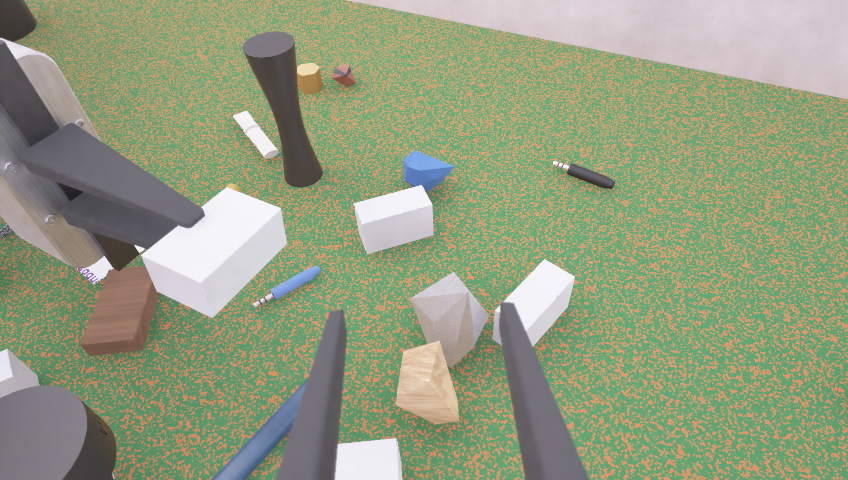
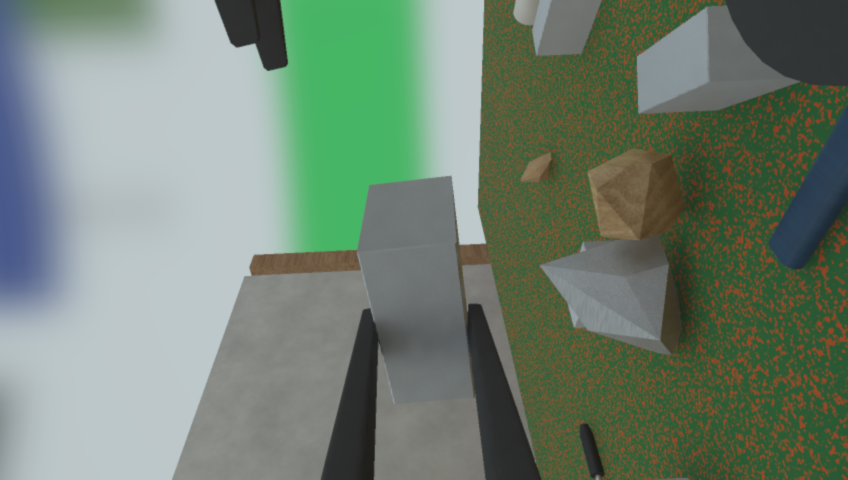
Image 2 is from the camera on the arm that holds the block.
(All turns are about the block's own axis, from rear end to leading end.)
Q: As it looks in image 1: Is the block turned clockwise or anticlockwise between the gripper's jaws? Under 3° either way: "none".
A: clockwise

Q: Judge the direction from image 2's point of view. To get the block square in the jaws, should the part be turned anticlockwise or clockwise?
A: clockwise

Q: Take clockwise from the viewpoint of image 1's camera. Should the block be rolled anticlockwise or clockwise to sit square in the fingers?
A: anticlockwise
